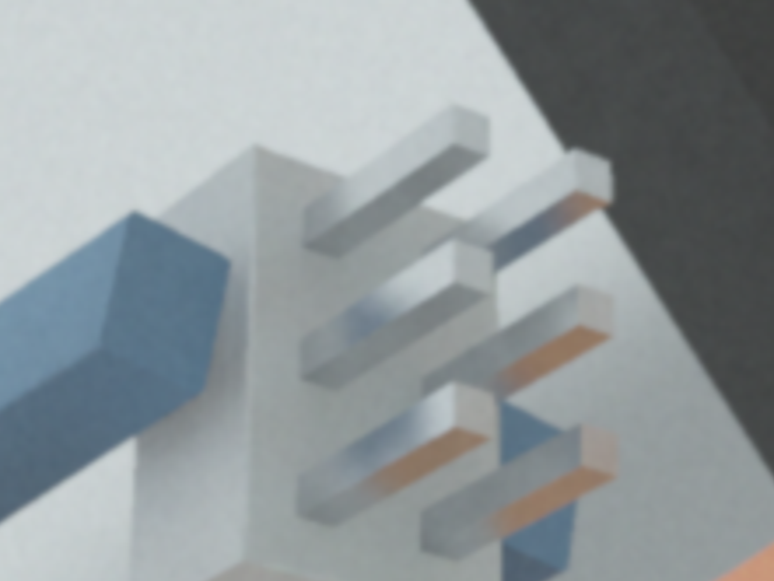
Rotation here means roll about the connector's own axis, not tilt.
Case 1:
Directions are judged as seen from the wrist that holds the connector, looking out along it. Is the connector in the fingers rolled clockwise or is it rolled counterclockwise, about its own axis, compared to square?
Clockwise
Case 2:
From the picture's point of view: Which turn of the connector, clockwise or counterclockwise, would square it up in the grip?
Clockwise
